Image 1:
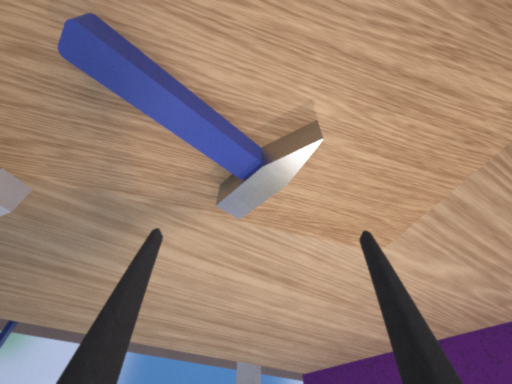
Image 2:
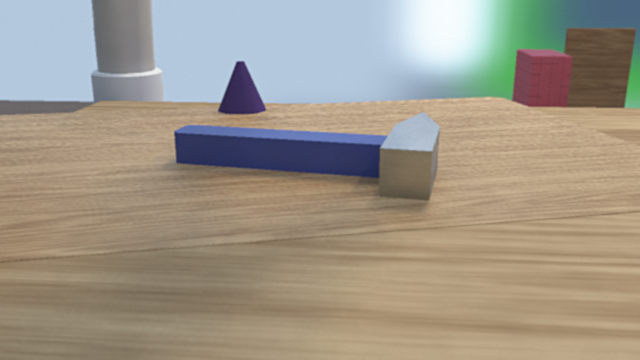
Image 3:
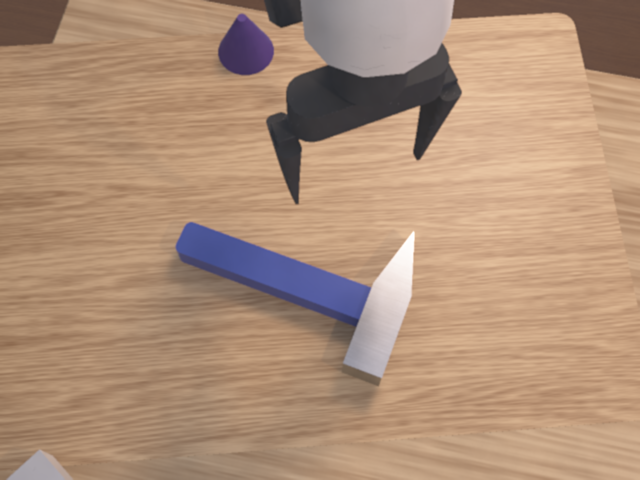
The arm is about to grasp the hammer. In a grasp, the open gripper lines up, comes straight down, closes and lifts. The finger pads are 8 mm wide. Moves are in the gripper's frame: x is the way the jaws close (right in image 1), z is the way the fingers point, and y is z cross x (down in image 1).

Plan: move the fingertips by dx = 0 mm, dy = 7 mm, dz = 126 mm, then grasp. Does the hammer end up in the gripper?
No
